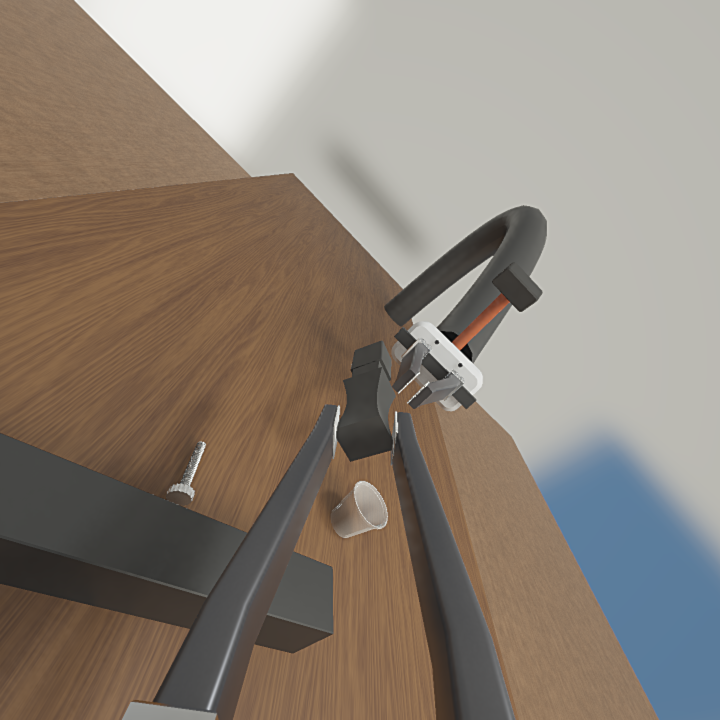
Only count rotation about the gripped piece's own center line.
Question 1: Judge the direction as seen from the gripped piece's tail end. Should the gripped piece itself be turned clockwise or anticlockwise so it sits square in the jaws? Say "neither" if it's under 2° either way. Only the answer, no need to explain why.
Clockwise

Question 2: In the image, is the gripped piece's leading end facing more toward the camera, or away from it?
Away

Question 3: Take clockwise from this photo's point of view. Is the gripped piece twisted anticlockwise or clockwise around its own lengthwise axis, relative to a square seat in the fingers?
Anticlockwise

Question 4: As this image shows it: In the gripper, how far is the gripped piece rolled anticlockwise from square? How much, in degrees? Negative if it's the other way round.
+28

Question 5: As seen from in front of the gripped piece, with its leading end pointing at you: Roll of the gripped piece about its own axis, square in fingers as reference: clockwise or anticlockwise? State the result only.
Clockwise
